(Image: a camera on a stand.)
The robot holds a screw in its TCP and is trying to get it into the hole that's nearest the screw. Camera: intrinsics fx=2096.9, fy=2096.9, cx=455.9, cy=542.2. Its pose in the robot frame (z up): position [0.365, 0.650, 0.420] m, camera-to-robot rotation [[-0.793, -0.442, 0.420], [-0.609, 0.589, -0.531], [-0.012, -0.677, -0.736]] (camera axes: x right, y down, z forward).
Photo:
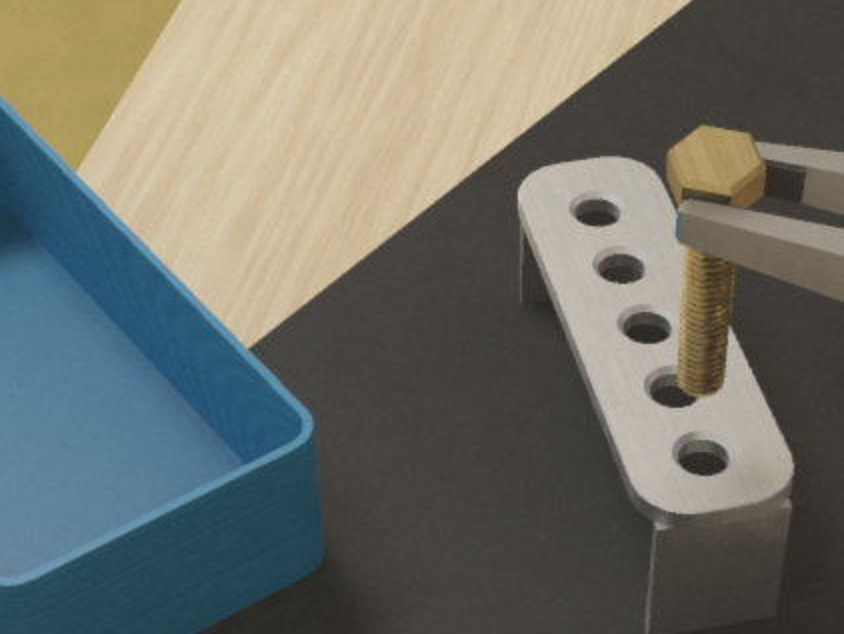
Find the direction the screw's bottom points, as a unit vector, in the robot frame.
[0.06, -0.14, -0.99]
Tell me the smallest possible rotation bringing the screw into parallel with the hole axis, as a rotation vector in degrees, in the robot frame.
[8, 4, 0]
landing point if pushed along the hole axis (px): (694, 440)
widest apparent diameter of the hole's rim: 52 px
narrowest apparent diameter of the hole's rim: 36 px
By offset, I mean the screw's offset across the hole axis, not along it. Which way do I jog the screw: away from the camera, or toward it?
toward
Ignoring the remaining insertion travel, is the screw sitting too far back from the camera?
Yes.
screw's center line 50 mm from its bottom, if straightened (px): (716, 218)
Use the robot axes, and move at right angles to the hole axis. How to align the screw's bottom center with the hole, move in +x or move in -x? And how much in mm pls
-x, 4.3 mm
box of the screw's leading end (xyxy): [677, 361, 724, 398]
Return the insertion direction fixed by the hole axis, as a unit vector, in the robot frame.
[0.00, 0.00, -1.00]
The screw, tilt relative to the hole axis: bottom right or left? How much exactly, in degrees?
right, 1°
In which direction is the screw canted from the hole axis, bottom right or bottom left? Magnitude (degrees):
right, 1°
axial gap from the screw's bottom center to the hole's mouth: 20.9 mm
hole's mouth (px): (703, 453)
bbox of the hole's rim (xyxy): [678, 435, 729, 471]
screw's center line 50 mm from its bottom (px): (710, 241)
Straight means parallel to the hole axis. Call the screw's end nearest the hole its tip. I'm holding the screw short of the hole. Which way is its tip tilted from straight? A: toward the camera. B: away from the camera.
B
